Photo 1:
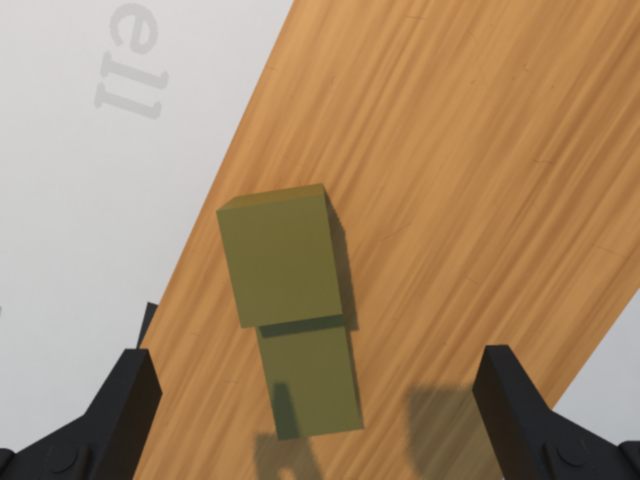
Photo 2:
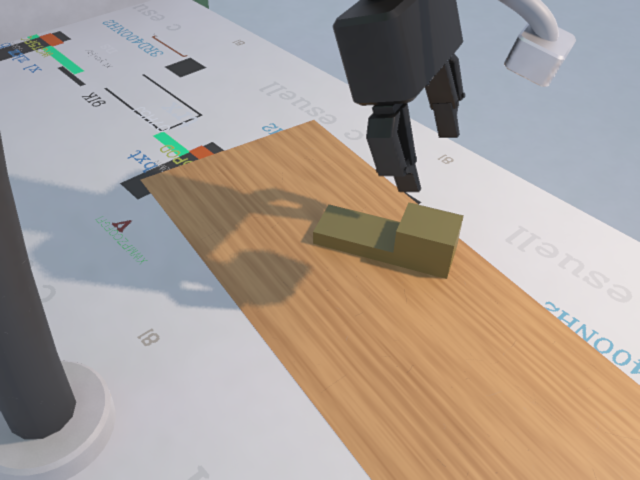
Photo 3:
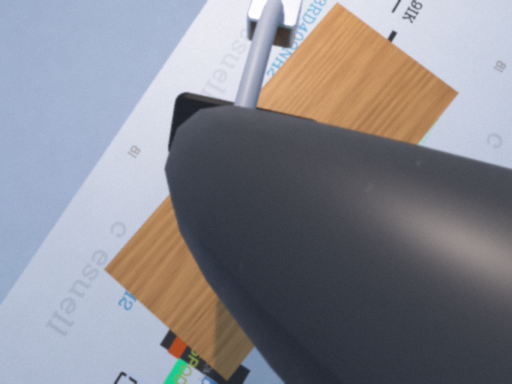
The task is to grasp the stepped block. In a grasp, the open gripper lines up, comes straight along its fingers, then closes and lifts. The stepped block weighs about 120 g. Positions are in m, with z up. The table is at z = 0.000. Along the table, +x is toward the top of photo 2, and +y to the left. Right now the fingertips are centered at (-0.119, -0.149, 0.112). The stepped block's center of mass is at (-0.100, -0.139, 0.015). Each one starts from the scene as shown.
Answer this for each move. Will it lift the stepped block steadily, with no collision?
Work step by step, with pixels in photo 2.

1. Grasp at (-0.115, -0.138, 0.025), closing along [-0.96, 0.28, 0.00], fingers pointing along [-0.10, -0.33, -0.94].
Open fingertips: (395, 270) and (412, 213)
Their height above the table: 0.025 m
Way in: clear.
The fingers overlap it by 0.016 m from their tips.
Width at the pads: 0.043 m
Once gripped, the pads press on it head-on.
Weight: about 120 g
Center of mass: (402, 237)
The pads can hold that.
Answer: Yes.

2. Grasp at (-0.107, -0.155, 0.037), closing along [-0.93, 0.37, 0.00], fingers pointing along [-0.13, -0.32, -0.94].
Open fingertips: (411, 253) and (434, 199)
Their height above the table: 0.037 m
Way in: clear.
The fingers overlap it by 0.007 m from their tips.
Width at the pads: 0.042 m
Once gripped, the pads press on it head-on.
Weight: about 120 g
Center of mass: (402, 237)
The pads can hold that.
Answer: Yes.
